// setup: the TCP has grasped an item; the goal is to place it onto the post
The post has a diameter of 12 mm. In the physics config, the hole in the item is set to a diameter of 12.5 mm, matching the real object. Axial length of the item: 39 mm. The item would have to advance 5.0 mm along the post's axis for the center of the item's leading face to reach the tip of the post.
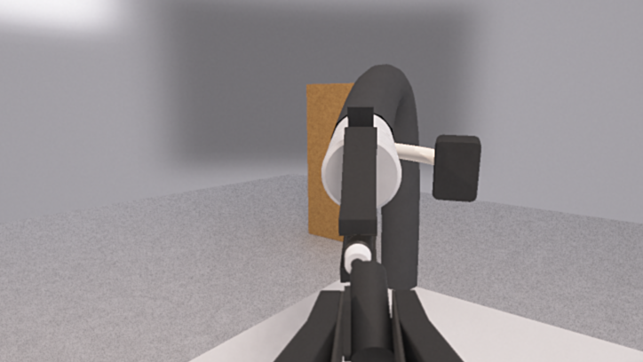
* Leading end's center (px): (368, 272)
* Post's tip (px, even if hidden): (357, 270)
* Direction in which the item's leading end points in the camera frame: [-0.05, -0.57, 0.82]
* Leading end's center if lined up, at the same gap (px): (356, 276)
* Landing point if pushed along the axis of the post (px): (368, 267)
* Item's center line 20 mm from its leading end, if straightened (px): (368, 296)
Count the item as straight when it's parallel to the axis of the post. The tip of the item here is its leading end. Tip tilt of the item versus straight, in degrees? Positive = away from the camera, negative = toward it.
-21°
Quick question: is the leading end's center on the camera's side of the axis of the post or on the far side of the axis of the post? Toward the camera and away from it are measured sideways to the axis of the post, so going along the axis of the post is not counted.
Camera's side
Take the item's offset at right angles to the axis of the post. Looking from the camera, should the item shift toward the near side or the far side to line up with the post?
Far side
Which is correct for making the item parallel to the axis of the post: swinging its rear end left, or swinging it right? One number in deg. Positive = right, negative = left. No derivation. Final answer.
-3
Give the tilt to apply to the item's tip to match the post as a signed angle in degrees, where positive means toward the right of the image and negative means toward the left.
+3°
